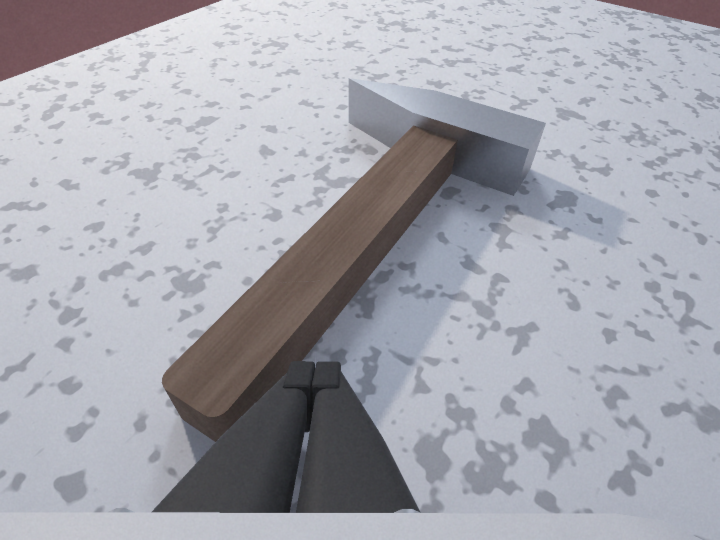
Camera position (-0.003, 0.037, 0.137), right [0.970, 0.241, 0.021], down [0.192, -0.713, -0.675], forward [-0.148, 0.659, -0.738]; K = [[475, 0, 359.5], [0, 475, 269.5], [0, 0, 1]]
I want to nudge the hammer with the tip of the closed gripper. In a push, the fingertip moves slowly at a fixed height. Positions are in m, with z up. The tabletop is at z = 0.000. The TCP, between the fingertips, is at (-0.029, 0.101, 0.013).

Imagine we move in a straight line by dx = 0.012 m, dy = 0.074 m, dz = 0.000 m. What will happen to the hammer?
It slides along with almost no turn.

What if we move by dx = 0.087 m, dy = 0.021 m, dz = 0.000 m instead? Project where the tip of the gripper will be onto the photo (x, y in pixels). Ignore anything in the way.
(624, 387)

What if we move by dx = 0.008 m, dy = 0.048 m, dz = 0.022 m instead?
(383, 221)
